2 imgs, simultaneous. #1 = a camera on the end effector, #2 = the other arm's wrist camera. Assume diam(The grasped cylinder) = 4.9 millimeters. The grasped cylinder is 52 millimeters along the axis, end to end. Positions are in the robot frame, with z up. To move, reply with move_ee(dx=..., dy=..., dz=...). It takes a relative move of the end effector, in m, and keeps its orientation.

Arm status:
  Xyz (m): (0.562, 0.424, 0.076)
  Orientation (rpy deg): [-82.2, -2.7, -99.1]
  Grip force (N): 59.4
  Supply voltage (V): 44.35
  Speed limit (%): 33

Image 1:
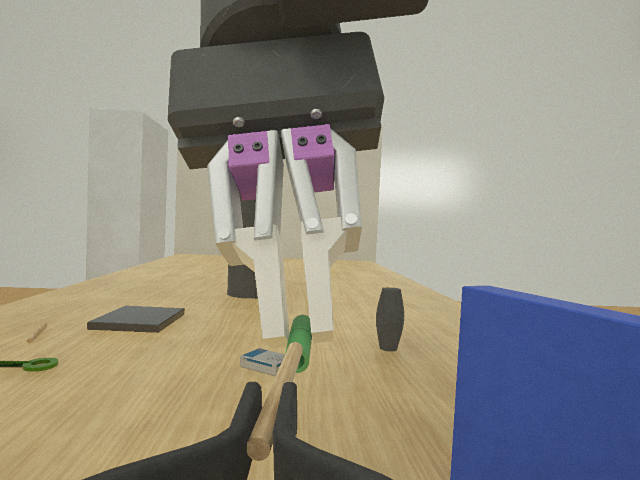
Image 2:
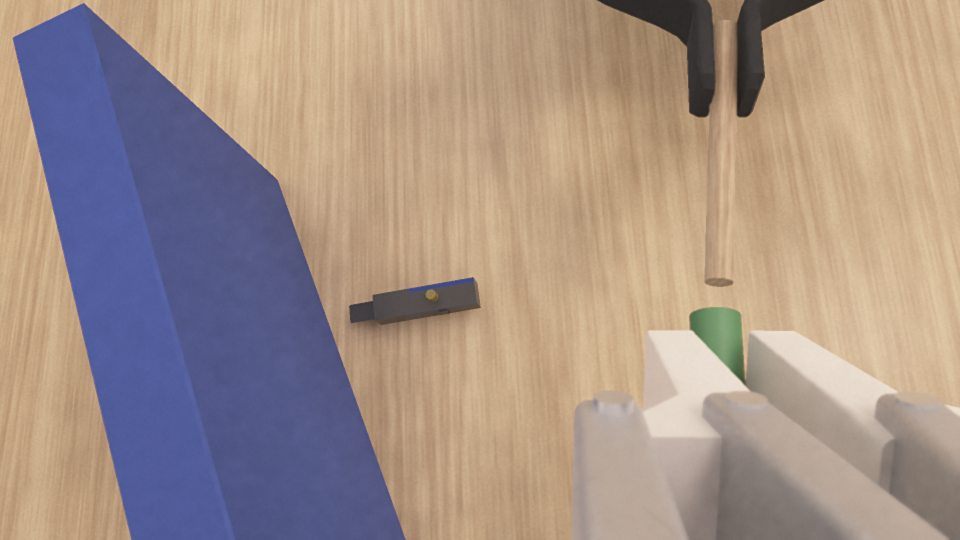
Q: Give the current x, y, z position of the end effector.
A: (0.562, 0.424, 0.076)
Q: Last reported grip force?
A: 59.4 N
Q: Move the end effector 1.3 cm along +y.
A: move_ee(dx=0.000, dy=0.013, dz=0.000)
